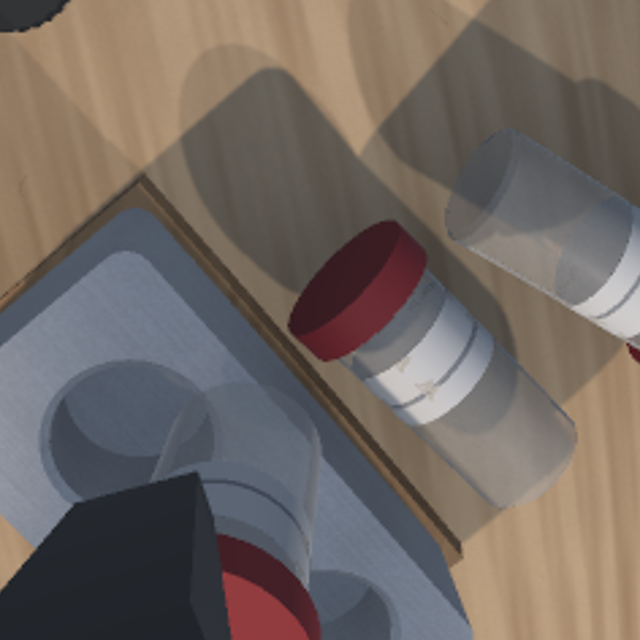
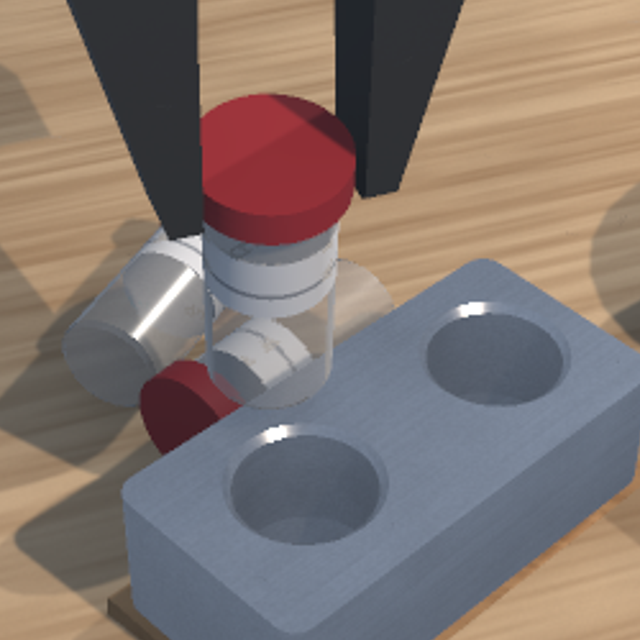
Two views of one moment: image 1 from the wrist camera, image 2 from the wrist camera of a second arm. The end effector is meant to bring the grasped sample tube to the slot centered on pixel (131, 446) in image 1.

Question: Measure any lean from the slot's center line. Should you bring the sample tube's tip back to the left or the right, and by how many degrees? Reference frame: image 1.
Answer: The left, 9°
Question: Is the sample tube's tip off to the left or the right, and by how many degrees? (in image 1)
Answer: The right, 9°
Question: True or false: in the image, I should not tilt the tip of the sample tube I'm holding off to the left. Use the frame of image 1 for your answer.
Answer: False
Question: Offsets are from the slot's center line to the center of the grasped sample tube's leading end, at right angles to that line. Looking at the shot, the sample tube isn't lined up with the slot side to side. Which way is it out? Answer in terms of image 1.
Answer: Right
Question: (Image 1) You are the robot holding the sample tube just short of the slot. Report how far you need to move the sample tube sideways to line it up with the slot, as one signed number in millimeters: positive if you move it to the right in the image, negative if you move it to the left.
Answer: -16.4 mm
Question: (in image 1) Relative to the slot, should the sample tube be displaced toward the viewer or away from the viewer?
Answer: Away from the viewer
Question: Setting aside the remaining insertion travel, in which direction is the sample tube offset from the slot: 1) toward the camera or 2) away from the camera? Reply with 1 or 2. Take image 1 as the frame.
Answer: 1
